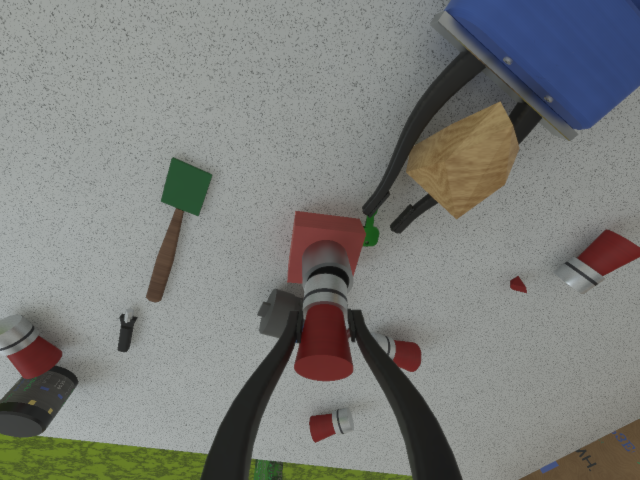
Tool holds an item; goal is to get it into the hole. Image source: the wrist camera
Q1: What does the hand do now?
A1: Tilt the item's back end 7° right and 9° towards the camera, pivoting on its tip. Shift the item 2 mm right and 1 mm away from the camera. Then push it straight in.
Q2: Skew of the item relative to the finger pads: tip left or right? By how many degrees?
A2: right, 3°
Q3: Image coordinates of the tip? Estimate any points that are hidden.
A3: (325, 287)
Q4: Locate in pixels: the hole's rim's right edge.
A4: (348, 280)
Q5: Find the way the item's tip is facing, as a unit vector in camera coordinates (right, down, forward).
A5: [0.04, -0.66, 0.75]
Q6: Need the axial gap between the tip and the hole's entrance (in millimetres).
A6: 5 mm
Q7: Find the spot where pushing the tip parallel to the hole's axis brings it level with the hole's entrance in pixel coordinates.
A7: (325, 282)
